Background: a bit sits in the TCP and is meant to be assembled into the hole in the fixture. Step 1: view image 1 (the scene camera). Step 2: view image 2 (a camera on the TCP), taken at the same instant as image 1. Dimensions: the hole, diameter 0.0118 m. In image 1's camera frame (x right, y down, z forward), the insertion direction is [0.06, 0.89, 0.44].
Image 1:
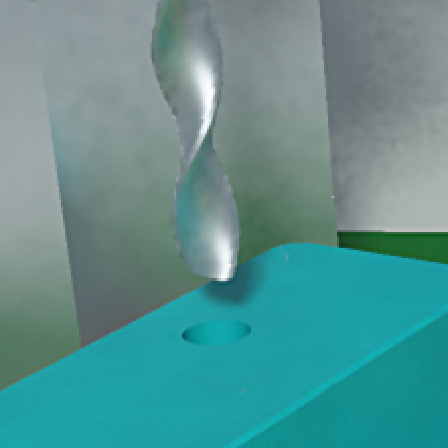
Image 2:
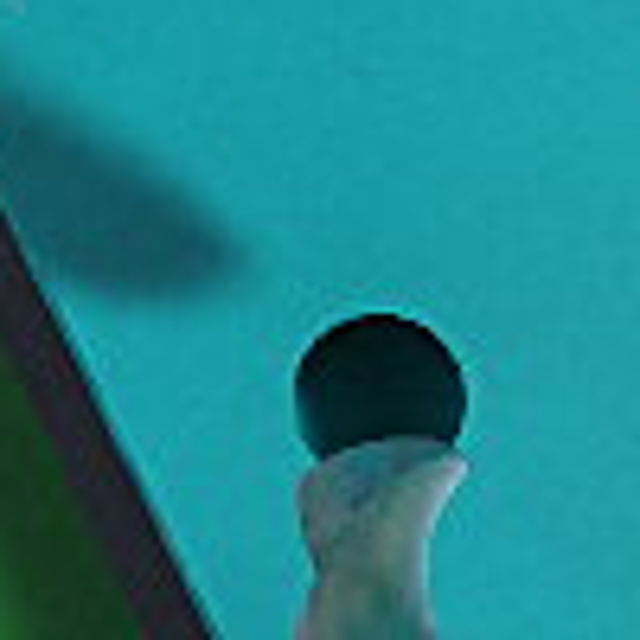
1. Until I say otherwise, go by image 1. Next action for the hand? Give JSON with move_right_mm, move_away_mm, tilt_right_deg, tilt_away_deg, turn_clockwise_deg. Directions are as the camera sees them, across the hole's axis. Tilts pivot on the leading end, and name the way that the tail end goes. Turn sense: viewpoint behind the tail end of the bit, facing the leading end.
{"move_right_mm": 0.0, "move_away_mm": 0.0, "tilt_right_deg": 0, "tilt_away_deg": 0, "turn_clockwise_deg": 0}
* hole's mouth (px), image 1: (217, 332)
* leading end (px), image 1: (210, 271)
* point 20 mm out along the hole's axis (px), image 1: (205, 220)
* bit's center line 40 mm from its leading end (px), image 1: (184, 32)
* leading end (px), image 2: (382, 479)
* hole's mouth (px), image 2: (379, 399)
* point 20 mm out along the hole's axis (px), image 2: (384, 551)
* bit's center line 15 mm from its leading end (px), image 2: (385, 604)
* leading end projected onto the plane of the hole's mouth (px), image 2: (379, 400)
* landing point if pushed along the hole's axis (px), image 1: (217, 332)
